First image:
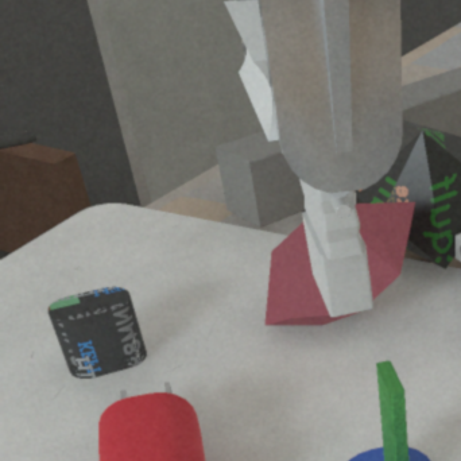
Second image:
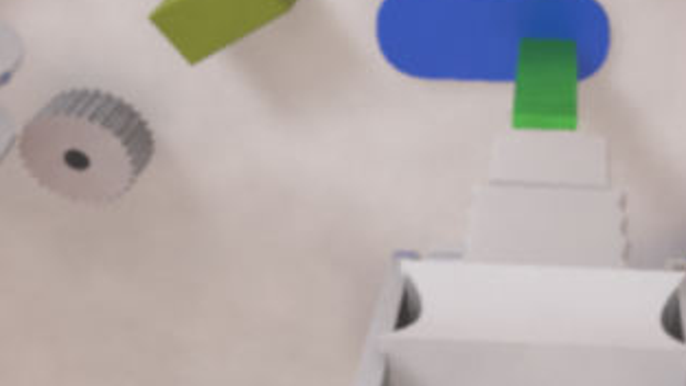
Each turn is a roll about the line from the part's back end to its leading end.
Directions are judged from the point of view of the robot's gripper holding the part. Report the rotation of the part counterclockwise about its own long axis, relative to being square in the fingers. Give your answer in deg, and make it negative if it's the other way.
0
